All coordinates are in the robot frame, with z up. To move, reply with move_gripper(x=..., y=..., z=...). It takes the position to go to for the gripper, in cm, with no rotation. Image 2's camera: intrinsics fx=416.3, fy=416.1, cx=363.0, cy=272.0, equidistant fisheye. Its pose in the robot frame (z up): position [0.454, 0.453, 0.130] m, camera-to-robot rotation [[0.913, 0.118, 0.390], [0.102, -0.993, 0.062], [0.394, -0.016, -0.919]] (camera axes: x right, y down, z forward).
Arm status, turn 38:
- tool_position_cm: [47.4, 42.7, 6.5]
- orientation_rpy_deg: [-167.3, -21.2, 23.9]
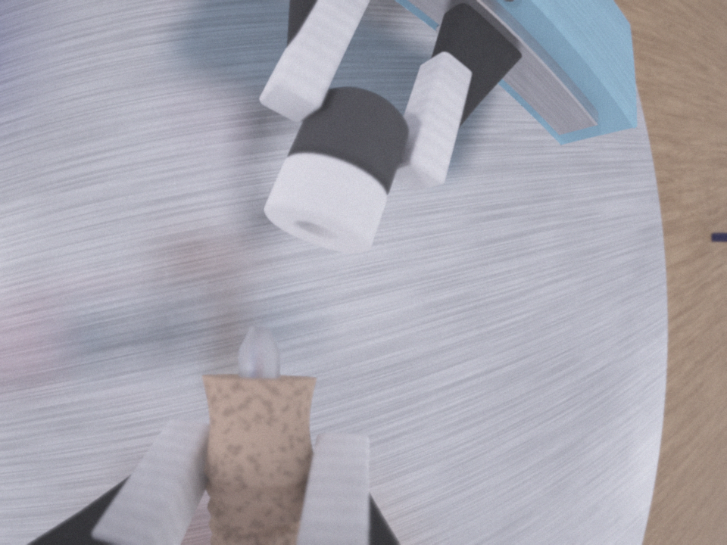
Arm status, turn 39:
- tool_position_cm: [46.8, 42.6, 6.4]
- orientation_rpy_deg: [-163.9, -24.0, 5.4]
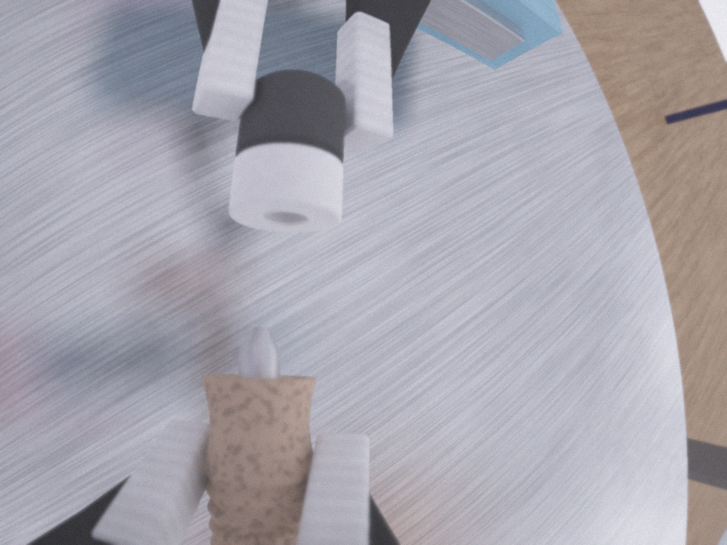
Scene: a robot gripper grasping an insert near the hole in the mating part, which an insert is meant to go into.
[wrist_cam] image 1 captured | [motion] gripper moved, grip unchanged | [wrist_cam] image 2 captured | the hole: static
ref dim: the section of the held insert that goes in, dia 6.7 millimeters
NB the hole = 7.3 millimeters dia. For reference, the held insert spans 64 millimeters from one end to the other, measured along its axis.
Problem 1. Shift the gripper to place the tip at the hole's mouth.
move_gripper(x=47.0, y=44.4, z=6.5)
